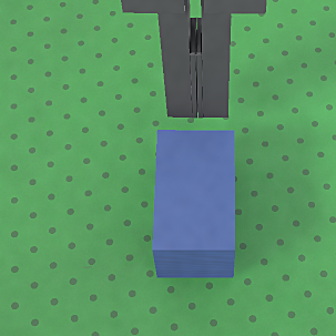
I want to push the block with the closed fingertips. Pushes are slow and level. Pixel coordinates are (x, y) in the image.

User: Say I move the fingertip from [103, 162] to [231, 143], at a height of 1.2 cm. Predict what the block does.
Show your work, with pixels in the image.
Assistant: In the image, it goes mostly right.
The center of mass is at [195, 204].
The push's line passes above the center of mass.
Pushing right, above the center of mass, turns it clockwise.
Answer: It slides, and turns clockwise by about 55° (seen from above).
